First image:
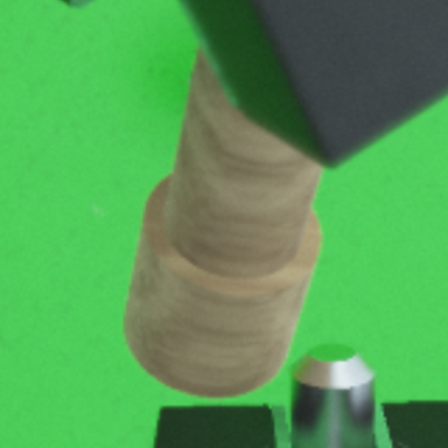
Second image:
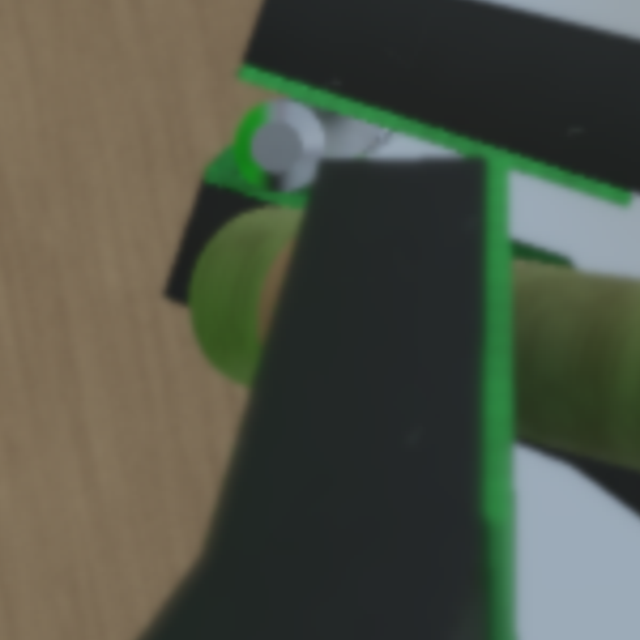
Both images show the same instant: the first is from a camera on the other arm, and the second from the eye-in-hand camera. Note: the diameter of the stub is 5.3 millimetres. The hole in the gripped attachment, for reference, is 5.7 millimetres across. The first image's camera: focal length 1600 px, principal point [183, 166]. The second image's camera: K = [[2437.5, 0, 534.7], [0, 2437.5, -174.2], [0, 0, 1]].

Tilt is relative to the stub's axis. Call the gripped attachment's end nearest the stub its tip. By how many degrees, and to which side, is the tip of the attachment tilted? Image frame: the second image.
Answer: 30.0° to the left
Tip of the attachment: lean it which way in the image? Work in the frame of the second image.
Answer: Right
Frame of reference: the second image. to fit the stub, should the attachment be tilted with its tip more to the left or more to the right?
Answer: right
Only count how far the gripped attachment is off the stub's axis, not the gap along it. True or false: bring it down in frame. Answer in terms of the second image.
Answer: False
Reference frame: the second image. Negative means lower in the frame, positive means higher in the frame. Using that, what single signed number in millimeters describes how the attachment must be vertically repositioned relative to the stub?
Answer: +8 mm
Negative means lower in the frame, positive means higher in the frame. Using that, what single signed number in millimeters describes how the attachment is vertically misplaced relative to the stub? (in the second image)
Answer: -8 mm
